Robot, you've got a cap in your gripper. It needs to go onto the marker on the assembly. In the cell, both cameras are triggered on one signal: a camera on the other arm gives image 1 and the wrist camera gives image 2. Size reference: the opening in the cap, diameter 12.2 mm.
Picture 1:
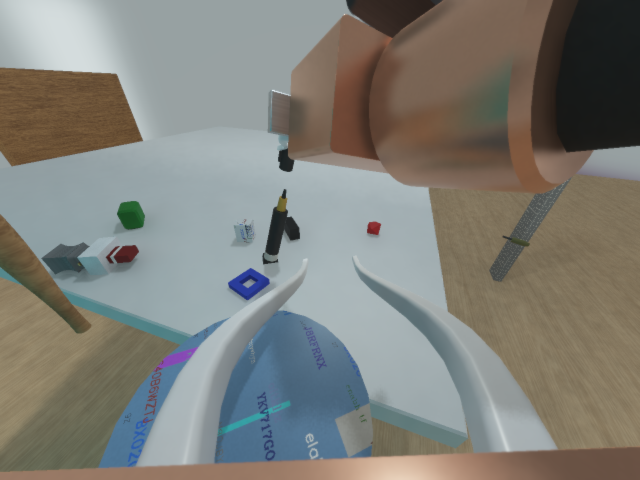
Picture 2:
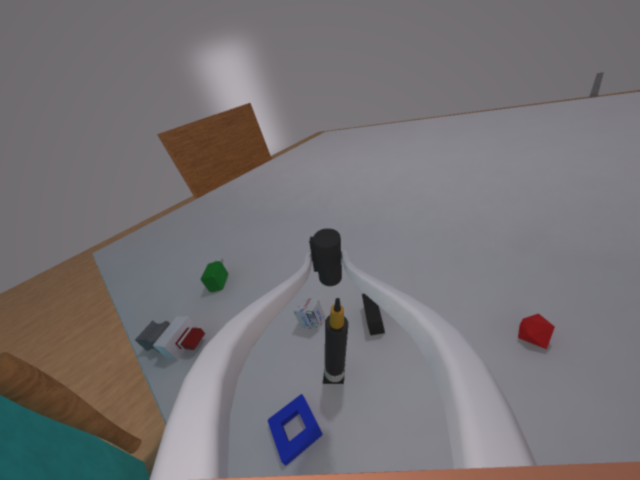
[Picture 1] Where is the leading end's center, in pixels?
[285, 168]

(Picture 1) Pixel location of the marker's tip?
[285, 189]

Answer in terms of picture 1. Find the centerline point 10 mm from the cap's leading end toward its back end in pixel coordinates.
[287, 160]

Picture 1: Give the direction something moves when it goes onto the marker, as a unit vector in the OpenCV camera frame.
[-0.29, 0.82, 0.50]

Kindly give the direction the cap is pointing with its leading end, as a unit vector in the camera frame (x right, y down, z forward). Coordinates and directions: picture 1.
[-0.29, 0.71, 0.65]

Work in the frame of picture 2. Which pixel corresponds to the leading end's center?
[330, 276]

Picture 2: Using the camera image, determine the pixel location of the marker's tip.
[337, 299]

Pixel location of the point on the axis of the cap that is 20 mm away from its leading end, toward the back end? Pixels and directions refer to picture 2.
[328, 257]

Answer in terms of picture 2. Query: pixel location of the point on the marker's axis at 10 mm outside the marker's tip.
[338, 290]

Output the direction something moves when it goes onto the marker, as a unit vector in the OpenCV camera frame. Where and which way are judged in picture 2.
[0.01, 0.82, 0.58]

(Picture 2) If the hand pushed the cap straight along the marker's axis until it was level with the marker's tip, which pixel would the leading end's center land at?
[329, 303]

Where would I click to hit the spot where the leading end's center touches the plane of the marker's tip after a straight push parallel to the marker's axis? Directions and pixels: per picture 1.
[281, 190]

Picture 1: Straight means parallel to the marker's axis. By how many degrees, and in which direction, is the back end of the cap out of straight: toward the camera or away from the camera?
10.6°, toward the camera

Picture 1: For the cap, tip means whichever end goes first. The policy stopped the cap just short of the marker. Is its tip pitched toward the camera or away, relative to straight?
Its tip is pitched away from the camera.

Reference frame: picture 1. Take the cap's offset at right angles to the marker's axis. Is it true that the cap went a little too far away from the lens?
No
